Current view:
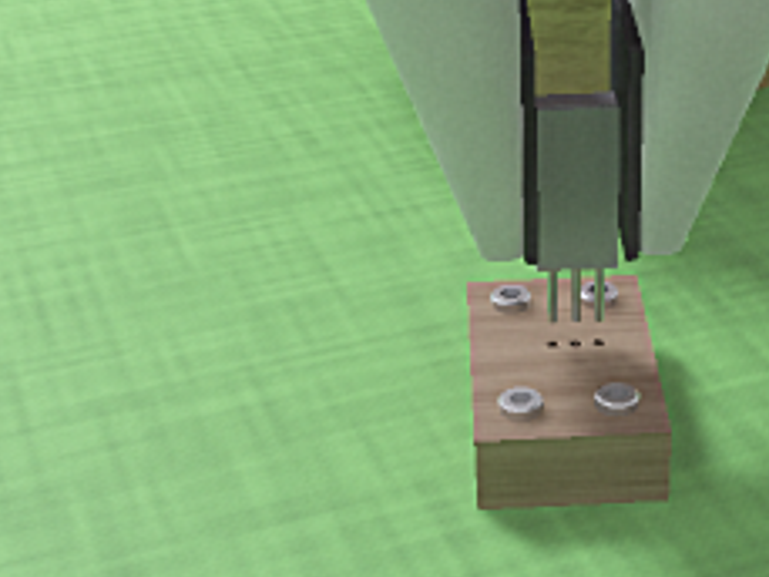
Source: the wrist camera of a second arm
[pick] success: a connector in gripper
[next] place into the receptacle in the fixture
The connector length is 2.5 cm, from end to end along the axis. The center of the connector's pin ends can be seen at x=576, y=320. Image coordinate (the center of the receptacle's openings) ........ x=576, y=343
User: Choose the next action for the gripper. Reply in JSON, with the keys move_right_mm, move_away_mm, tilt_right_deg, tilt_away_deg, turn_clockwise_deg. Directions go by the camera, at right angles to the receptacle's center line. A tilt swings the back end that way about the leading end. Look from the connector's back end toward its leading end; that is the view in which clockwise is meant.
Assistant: {"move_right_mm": 0.0, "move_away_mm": 0.0, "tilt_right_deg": 0, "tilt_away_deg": 0, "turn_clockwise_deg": 0}
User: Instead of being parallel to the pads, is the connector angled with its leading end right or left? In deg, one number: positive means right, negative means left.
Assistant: 0
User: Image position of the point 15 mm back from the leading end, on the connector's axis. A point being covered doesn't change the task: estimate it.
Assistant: x=575, y=195
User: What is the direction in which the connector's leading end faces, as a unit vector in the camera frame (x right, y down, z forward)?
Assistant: [0.01, 0.79, 0.62]
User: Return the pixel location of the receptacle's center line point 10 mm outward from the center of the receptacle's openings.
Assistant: x=575, y=262
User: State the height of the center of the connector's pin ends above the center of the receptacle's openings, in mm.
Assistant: 2.9
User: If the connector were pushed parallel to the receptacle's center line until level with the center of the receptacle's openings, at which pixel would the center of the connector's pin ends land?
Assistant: x=576, y=343
